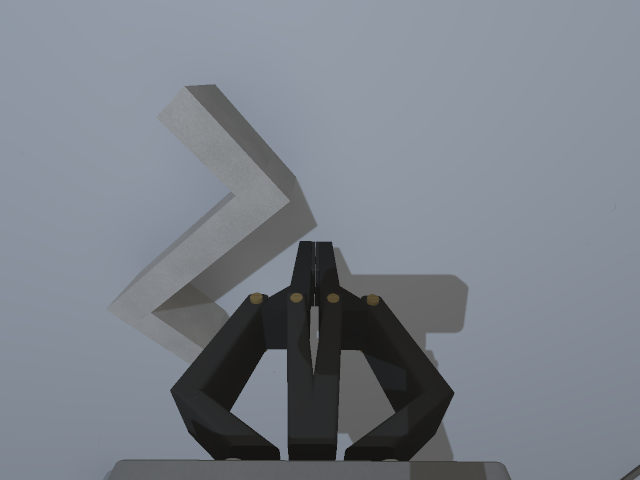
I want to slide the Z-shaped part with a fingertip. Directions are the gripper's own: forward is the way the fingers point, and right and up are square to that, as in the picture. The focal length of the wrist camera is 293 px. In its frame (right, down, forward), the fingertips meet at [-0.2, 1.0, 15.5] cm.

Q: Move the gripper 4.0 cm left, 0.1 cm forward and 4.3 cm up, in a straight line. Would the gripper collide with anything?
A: Yes.
